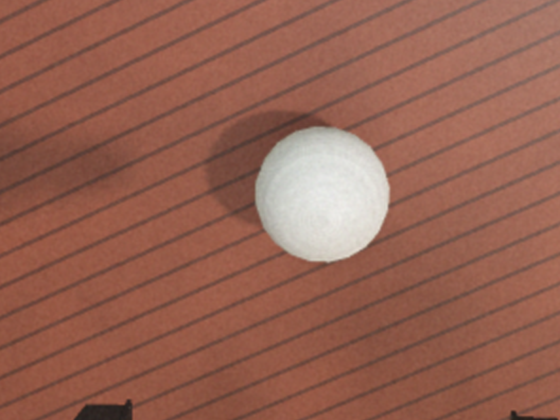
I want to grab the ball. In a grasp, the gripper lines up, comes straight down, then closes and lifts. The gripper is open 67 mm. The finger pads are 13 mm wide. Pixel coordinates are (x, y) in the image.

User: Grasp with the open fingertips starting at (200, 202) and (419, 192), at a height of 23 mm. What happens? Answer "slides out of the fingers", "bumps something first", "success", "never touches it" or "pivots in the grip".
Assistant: success
